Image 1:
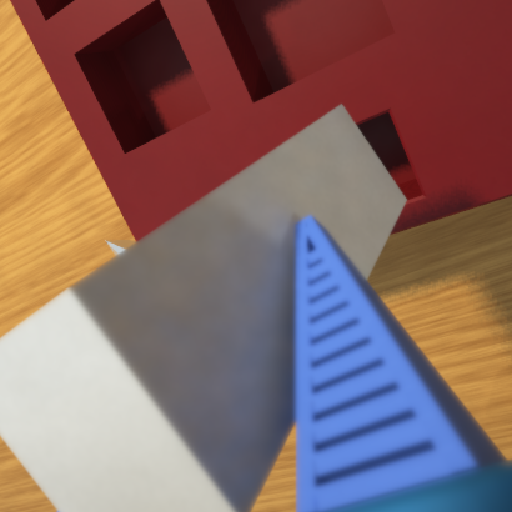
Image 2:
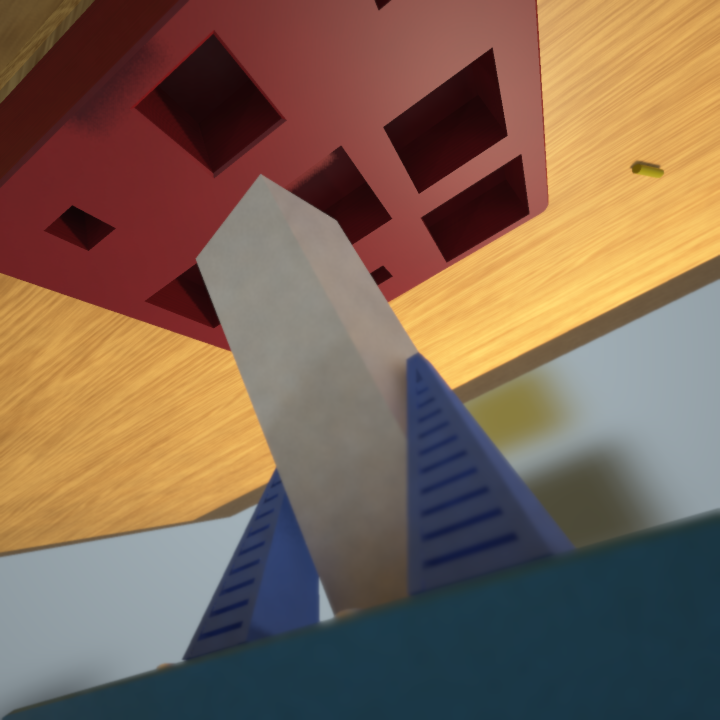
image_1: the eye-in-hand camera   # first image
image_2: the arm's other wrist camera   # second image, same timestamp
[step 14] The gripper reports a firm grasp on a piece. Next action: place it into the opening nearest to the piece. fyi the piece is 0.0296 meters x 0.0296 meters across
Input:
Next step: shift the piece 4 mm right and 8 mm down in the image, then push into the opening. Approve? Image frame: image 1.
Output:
No. Swing the piece's tail end 6° right and 3° up in the image, pivoting on its leading end. Turn it 11° clockwise, as seen from its tail end. Then make that move, and push it straight in.

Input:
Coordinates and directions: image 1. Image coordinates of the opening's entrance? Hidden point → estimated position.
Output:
(362, 171)

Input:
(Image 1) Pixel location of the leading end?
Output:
(328, 180)

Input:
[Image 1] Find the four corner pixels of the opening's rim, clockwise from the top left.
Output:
(305, 148), (388, 112), (422, 195), (339, 224)

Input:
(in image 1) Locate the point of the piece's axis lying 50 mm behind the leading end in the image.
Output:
(252, 260)

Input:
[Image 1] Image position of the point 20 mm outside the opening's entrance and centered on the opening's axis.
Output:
(354, 186)

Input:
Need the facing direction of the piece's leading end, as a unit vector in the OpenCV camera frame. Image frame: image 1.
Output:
[0.43, -0.37, 0.82]

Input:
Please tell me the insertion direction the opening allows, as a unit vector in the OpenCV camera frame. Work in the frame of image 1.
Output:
[0.34, -0.33, 0.88]

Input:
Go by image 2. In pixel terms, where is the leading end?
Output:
(269, 238)

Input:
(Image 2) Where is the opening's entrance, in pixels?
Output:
(213, 115)

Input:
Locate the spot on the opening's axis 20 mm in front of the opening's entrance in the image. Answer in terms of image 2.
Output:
(228, 159)

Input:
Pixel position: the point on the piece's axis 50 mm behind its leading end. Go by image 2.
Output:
(342, 382)

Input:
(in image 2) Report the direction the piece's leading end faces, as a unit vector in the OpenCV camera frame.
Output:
[-0.43, -0.80, 0.42]

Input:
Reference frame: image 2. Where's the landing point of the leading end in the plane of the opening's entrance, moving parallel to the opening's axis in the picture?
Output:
(234, 135)

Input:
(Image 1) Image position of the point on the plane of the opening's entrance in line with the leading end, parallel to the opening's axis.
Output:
(352, 147)

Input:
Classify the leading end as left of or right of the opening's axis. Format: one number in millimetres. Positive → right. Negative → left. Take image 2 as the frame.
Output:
4
